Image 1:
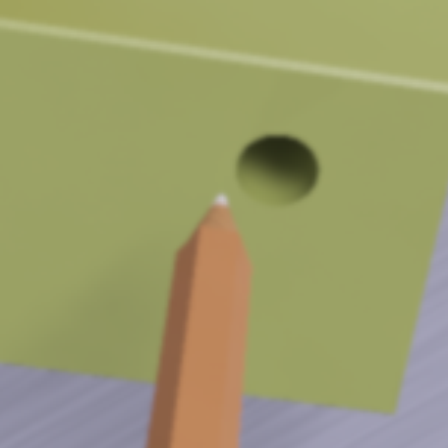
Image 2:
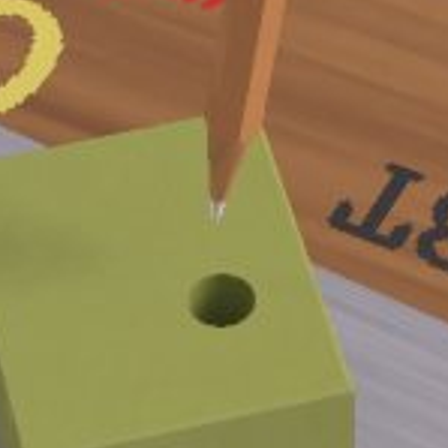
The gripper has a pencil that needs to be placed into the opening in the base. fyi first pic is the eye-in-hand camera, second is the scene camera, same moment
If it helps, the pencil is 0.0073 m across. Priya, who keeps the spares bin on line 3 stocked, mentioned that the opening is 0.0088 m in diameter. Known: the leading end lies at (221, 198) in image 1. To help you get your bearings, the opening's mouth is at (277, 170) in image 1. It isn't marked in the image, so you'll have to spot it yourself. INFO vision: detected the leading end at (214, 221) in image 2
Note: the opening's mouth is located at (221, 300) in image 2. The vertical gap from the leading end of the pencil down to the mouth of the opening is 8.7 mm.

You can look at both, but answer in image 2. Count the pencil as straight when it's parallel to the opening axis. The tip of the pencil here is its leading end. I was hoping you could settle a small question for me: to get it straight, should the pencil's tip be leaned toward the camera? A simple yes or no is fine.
No

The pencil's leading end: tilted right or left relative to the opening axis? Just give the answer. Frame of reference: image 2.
Left

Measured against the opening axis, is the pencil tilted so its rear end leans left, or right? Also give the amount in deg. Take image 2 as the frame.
Right, 10°

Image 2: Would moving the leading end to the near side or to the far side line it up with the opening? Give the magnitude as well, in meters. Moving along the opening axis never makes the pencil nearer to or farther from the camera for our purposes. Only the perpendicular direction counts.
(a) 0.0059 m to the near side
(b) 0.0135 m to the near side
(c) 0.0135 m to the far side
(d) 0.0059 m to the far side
a

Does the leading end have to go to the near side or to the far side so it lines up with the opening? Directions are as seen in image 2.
Near side
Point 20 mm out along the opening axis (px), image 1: (276, 272)
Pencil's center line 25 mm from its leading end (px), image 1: (210, 292)
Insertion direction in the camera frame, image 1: [0.00, -0.57, 0.82]
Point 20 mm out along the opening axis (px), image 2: (216, 197)
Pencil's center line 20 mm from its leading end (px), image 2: (235, 106)
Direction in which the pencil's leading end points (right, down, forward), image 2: [-0.15, 0.71, 0.69]
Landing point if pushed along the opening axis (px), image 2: (216, 264)
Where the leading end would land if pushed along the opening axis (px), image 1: (222, 156)

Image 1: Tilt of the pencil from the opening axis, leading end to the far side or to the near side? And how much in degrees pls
Far side, 11°

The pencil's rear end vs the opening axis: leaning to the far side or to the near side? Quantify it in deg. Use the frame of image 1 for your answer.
Near side, 11°

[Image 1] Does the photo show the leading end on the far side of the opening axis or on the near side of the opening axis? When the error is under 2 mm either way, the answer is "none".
none
